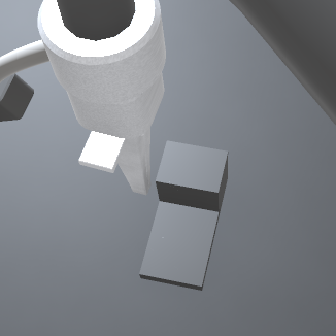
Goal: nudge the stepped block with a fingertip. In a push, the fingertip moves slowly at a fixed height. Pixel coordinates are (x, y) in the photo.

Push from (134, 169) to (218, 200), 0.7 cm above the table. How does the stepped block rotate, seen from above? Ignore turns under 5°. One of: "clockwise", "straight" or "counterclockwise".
clockwise

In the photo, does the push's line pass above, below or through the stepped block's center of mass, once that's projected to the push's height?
Above it

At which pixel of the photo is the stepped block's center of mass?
(189, 197)
